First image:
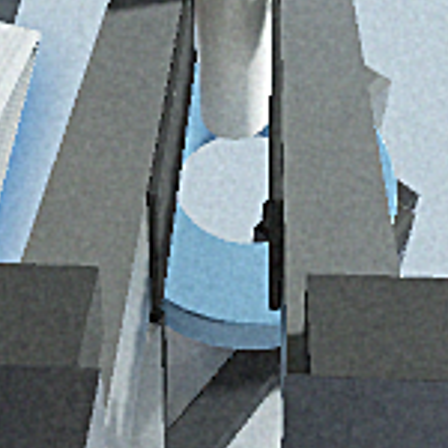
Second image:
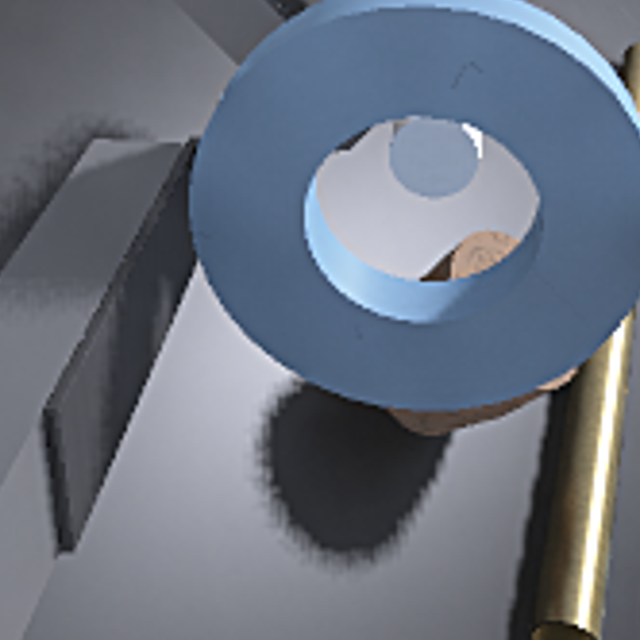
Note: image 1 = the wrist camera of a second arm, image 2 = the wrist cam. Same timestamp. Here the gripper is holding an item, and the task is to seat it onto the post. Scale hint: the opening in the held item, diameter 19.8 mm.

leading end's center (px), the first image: (247, 171)
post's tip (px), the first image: (234, 110)
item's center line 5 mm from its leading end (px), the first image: (245, 193)
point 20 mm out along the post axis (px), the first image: (235, 205)
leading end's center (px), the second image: (427, 187)
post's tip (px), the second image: (433, 157)
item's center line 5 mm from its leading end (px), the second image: (424, 218)
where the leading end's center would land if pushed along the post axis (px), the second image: (433, 136)
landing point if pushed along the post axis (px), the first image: (247, 120)
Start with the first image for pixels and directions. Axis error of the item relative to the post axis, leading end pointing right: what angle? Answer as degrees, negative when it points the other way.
2
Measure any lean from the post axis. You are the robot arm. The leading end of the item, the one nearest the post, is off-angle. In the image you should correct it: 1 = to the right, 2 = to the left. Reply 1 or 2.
2
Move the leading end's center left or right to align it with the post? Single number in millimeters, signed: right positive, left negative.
-2
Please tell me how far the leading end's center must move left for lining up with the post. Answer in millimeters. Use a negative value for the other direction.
2
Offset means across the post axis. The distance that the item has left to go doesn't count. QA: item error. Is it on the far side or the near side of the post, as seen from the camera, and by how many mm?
Near side, 2 mm
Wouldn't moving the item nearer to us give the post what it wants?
No
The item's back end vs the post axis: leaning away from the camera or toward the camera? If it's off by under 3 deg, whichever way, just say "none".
none
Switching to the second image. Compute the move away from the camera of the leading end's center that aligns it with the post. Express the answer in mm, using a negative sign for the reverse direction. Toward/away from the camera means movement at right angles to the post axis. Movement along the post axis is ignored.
2
